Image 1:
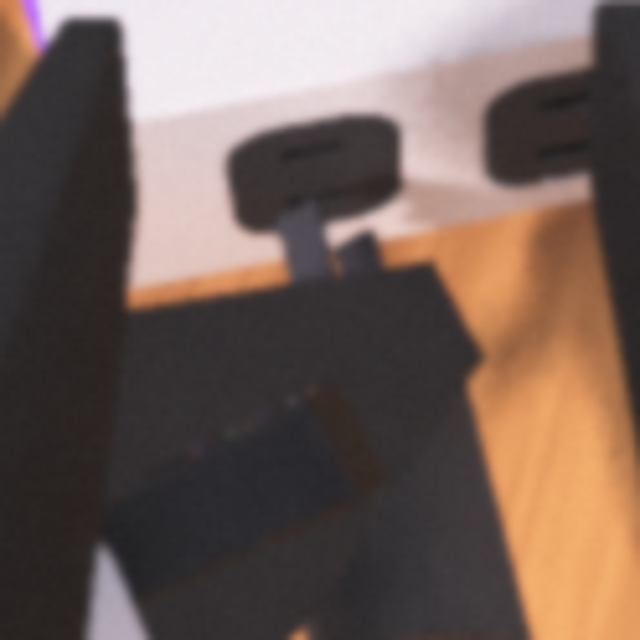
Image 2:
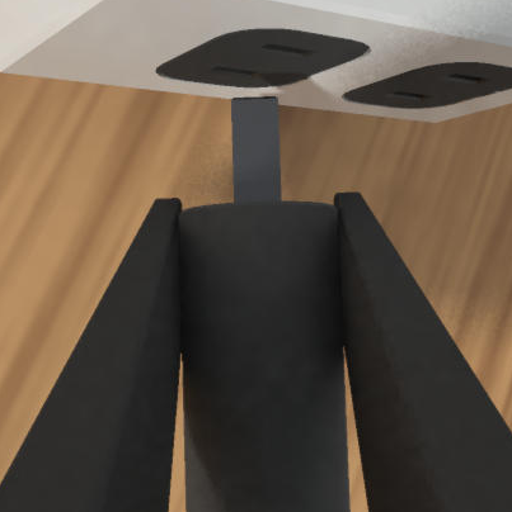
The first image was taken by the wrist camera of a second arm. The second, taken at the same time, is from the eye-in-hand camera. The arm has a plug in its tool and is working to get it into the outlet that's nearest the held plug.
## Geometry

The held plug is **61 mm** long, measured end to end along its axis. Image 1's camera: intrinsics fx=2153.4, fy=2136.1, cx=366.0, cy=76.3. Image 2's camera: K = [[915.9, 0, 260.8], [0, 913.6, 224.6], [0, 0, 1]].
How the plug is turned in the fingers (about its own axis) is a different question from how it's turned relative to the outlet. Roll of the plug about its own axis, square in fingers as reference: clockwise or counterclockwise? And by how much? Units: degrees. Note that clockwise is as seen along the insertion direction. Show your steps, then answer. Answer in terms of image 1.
Across its leading end, its midline runs from (307,232) to (345,212)
Square in the fingers, that would run from (307,232) to (345,212)
So it's rolled about 0°
Final answer: 0°
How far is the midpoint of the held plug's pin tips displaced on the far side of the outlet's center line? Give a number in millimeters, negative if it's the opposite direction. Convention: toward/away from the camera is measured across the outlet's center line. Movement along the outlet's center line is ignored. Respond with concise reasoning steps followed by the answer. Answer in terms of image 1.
Image 1: leading end at (326,222), outlet at (316,176)
Image 2: leading end at (254,107), outlet at (260,62)
Let g be the gap along the axis, d the offset away from image 1's camera, and s the offset to the right in image 1
s ≈ 0.0 mm
In image 1 it looks 6.2 mm out along the axis: 0.87 g + 0.49 d = 6.2
In image 2 it looks -1.0 mm across the axis (right is positive): -0.52 d + 0.86 s = -1.0
Solving: g = 6.0 mm, d = 1.9 mm
Final answer: +1.9
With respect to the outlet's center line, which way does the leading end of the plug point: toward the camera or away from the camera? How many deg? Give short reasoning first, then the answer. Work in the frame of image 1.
Leading end at (326,222)
50 mm back along its center line: (407,580)
If it were straight, that would be at (407,580)
The difference has a component of 0.0 px away from the camera
At about 2.75 px/mm, that's 0.0 / 2.75 = 0.0 mm
Its tail end leans asin(0.0 / 50) = 0° that way
Final answer: 0°
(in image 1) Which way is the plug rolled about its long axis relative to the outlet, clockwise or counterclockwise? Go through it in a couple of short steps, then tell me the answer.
Across its leading end, its midline runs from (307,232) to (345,212)
Matched to the outlet, that would run from (302,227) to (349,218)
So it's rolled about 34° counterclockwise
Final answer: counterclockwise
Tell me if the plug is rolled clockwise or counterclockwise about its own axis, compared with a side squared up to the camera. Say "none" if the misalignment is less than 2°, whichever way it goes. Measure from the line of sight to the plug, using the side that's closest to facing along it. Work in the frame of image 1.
counterclockwise
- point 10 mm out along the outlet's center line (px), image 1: (330,241)
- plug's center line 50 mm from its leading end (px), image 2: (266,467)
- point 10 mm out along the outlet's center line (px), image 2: (262,132)
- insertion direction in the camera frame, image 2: [-0.03, -1.00, 0.09]
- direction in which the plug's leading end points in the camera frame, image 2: [-0.03, -1.00, 0.09]
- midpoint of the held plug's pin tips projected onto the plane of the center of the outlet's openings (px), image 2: (253,65)
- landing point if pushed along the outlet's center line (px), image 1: (317,183)
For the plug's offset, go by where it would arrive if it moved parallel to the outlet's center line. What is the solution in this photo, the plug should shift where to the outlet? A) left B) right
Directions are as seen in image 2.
B
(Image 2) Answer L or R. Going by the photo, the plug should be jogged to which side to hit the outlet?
R
